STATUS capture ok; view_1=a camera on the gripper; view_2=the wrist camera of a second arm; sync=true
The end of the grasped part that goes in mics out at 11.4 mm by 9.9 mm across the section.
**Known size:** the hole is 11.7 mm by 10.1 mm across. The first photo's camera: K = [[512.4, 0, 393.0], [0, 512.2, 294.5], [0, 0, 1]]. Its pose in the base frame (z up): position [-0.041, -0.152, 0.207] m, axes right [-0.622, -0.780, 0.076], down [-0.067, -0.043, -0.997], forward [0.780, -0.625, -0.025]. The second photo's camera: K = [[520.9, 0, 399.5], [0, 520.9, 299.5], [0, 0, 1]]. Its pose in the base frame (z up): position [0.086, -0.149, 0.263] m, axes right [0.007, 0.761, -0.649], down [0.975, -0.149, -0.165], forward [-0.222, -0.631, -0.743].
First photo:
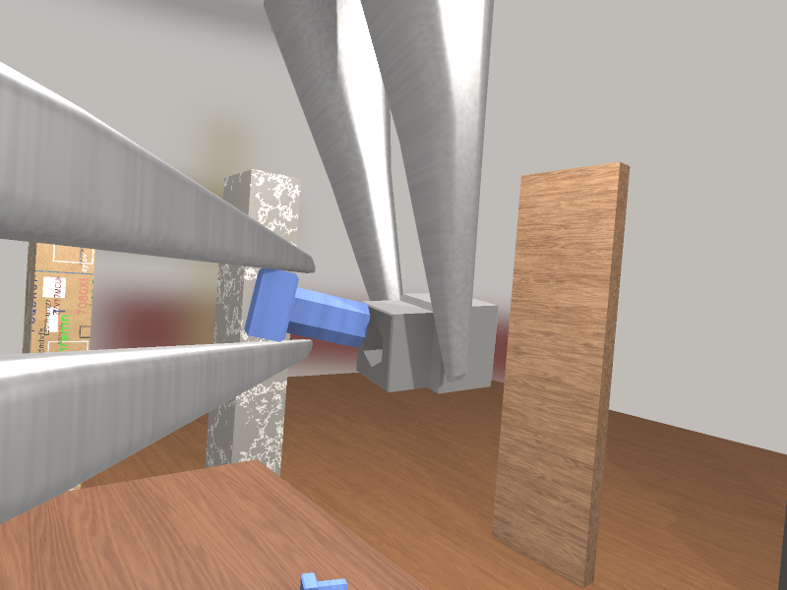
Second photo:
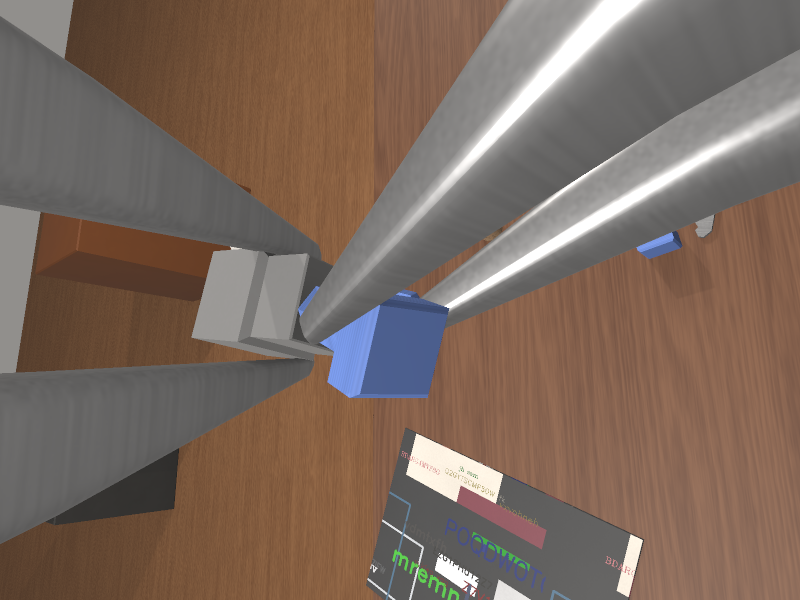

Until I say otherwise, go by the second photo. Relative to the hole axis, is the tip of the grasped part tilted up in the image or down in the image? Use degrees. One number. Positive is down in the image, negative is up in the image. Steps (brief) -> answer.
Tip at (322, 311)
20 mm back along its center line: (377, 338)
If it were straight, that would be at (402, 313)
The difference has a component of 25.0 px down in the image
At about 5.73 px/mm, that's 25.0 / 5.73 = 4.4 mm
Its tail end leans asin(4.4 / 20) = 13° that way, so its tip points up in the image
Answer: -13
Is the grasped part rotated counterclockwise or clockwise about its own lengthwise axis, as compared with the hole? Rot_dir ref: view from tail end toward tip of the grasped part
counterclockwise
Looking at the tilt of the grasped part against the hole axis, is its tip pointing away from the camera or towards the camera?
away
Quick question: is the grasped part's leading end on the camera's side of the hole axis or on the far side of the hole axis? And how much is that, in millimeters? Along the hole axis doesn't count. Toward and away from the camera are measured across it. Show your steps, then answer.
The second photo: tip at (322, 311), hole at (332, 308)
The first photo: tip at (363, 326), hole at (372, 344)
Let g be the gap along the axis, d the offset away from the second photo's camera, and s the offset downward in the second photo
s ≈ 0.7 mm
In the second photo it looks -2.0 mm out along the axis: 0.72 g + 0.7 d = -2.0
In the first photo it looks -4.9 mm across the axis (down is positive): 1.0 d - 0.05 s = -4.9
Solving: g = 2.0 mm, d = -4.9 mm
Answer: camera's side, 4.9 mm
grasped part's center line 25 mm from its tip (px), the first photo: (264, 303)
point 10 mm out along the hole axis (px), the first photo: (336, 347)
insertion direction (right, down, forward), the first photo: [0.87, -0.02, 0.50]
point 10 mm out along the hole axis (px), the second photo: (368, 309)
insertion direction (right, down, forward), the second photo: [-0.80, -0.01, 0.60]
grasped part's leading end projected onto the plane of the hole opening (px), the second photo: (315, 311)
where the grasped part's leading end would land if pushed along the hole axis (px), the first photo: (370, 325)
